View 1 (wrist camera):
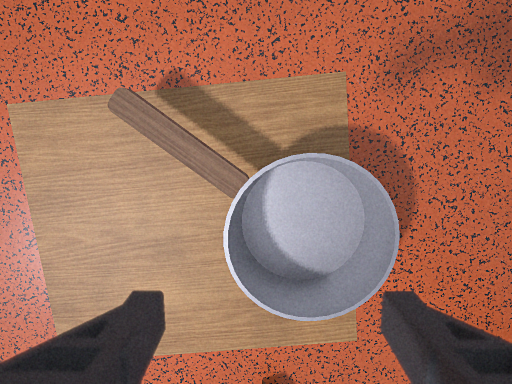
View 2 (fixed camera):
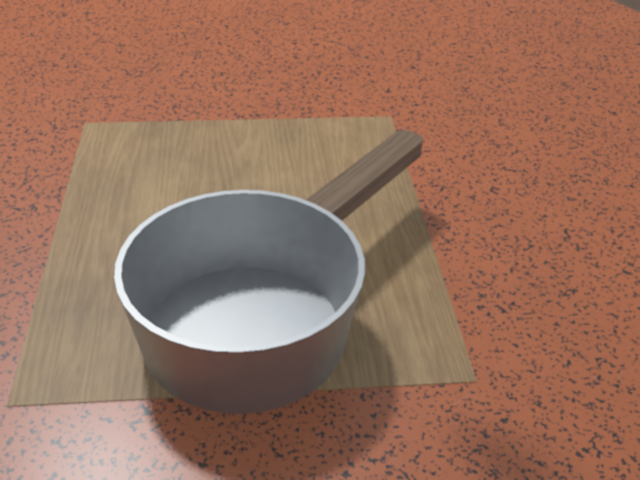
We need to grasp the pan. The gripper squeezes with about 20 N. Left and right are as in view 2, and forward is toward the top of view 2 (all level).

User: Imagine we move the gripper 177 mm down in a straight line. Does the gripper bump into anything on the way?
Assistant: No.
